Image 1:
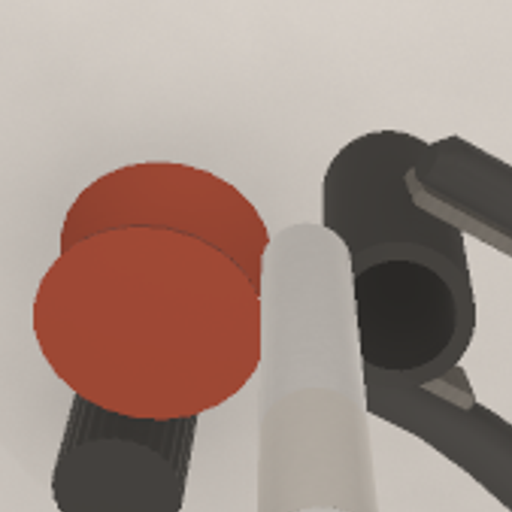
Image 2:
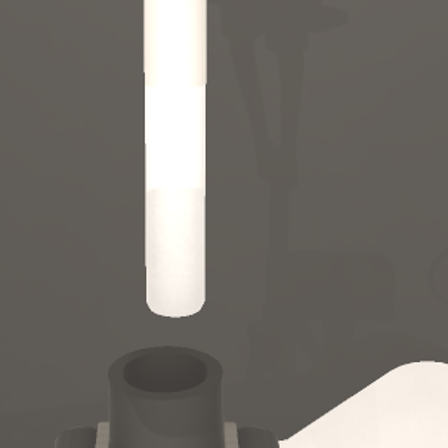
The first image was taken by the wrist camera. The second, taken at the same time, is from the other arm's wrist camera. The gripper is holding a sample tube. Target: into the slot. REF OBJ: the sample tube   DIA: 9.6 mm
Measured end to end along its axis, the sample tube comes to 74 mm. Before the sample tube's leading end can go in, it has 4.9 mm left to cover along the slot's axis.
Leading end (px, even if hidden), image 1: (306, 262)
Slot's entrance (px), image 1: (398, 315)
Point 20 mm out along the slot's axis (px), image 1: (405, 404)
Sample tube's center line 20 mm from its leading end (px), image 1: (310, 348)
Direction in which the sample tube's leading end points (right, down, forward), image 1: [-0.02, -0.16, 0.99]
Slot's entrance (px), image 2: (165, 371)
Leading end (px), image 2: (175, 305)
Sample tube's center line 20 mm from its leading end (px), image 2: (175, 188)
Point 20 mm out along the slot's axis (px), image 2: (162, 242)
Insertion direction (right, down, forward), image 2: [0.02, 0.99, 0.12]
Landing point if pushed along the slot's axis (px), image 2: (175, 334)
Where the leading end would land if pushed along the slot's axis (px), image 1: (306, 243)
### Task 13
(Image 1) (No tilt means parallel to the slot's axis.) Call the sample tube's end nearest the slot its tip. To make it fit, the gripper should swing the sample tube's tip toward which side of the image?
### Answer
Right
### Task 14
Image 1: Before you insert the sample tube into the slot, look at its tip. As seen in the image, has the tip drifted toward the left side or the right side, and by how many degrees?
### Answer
The left side, 2 degrees
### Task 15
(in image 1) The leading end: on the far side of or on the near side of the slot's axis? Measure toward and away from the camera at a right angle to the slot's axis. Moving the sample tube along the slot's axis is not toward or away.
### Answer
Near side
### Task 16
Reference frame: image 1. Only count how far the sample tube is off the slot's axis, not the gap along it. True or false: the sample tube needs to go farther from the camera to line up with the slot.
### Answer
True
